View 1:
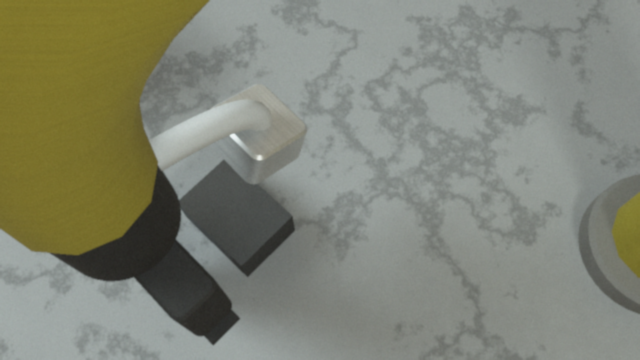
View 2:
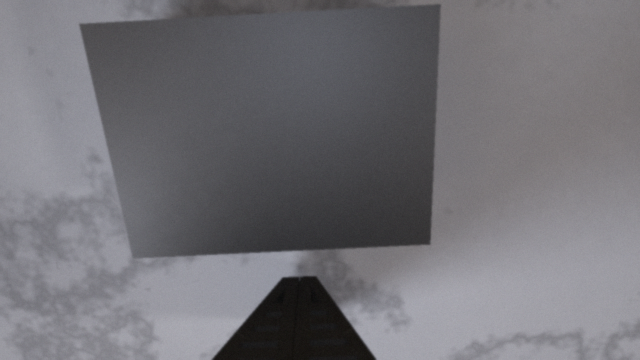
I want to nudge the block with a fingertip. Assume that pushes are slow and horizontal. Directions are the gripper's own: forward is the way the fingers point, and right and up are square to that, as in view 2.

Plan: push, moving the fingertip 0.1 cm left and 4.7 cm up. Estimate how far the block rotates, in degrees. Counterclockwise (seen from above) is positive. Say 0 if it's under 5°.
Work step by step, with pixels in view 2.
The push goes from [301, 303] to [285, 140].
In view 2, it goes mostly up.
The center of mass is at [278, 126]. Projected to the push's height, it's at [282, 117].
The push's line passes through the center of mass.
Pushing up, through the center of mass, slides it with almost no turn.
Answer: 0

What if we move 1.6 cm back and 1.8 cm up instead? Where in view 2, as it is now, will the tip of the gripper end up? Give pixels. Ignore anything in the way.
[294, 282]
